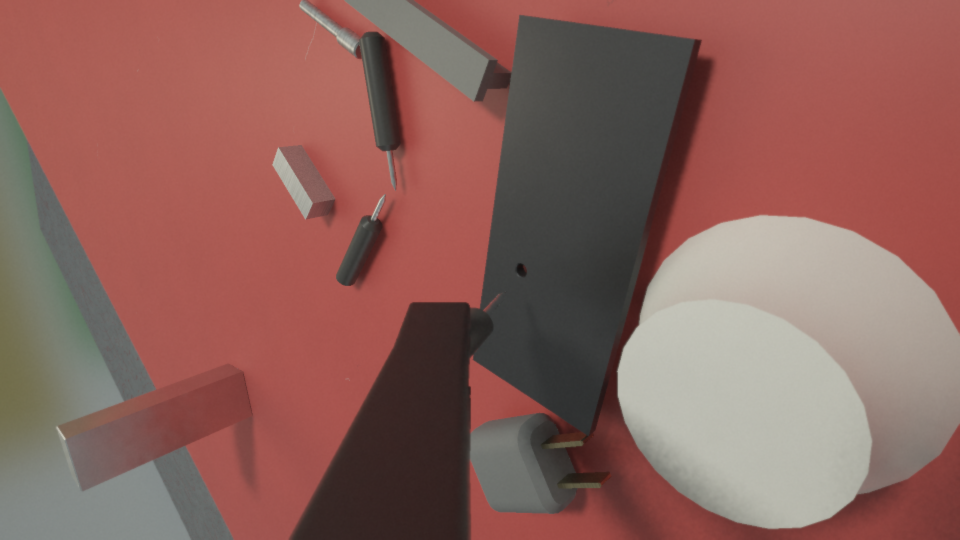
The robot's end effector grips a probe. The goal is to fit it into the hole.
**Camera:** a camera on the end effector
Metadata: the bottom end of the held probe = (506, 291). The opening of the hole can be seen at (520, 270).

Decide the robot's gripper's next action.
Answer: Swing the probe's back end 16° toward the top of the picture and 7° further from the camera, pivoting on its tip. Shift the probe 4 mm toward the top of the picture. Then push it straight in.
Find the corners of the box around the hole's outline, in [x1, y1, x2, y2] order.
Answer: [515, 263, 526, 277]
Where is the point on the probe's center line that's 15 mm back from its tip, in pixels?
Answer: (480, 319)
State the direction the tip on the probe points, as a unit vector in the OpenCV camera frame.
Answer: [0.48, -0.45, 0.75]
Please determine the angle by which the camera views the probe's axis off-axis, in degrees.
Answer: 41
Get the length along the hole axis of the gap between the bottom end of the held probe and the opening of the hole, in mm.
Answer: 9
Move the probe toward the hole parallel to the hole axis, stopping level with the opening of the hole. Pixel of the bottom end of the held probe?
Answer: (526, 283)
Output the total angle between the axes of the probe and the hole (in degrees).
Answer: 17
